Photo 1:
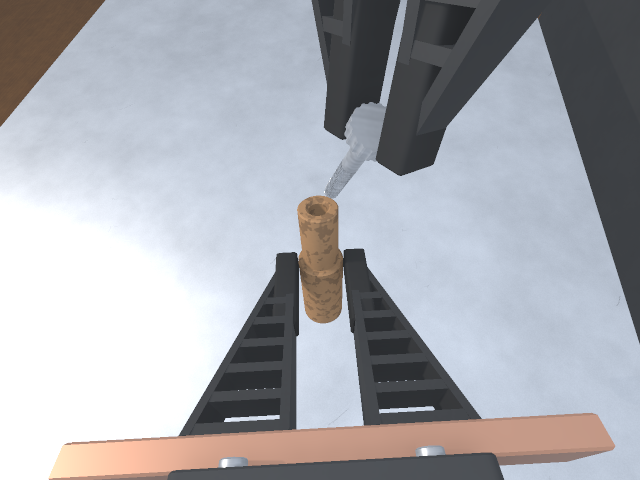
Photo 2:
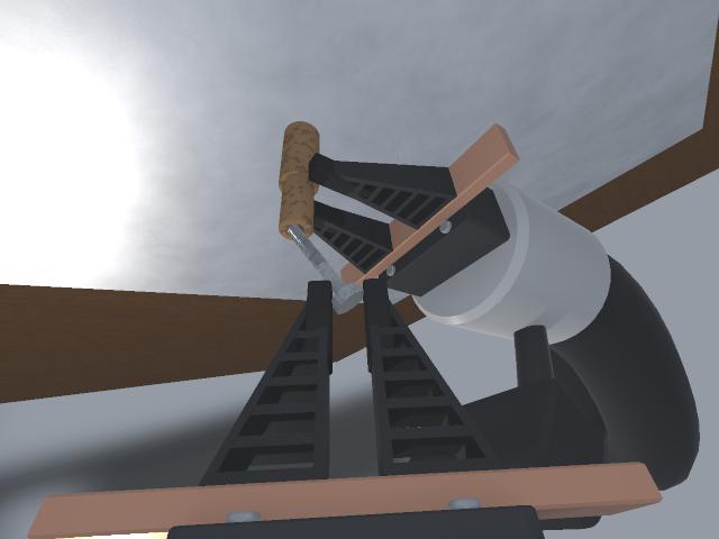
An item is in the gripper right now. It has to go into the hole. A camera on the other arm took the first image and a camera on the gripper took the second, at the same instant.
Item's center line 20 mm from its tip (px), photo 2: [329, 275]
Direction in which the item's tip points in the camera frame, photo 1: [-0.22, 0.22, 0.95]
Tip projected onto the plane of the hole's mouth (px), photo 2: [293, 221]
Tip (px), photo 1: [331, 191]
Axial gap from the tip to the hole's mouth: 2.9 mm
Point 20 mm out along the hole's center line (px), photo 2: [292, 284]
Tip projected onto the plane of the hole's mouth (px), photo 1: [331, 200]

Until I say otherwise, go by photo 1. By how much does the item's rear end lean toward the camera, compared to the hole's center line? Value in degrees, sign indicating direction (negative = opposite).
32

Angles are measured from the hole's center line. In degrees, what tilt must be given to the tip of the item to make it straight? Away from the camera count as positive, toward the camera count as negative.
-32°
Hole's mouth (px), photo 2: [295, 231]
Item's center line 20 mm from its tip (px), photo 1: [356, 155]
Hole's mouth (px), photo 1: [317, 207]
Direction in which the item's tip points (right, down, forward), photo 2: [-0.60, -0.71, 0.37]
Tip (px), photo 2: [292, 228]

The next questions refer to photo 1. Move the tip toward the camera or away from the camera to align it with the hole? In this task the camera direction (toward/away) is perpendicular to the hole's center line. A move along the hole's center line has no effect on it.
Toward

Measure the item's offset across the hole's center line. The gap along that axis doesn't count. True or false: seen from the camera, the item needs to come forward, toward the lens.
True
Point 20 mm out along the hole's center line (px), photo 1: [313, 136]

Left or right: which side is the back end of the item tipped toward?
Right

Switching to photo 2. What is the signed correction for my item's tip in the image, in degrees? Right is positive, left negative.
34°

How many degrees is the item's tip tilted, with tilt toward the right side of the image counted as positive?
-34°
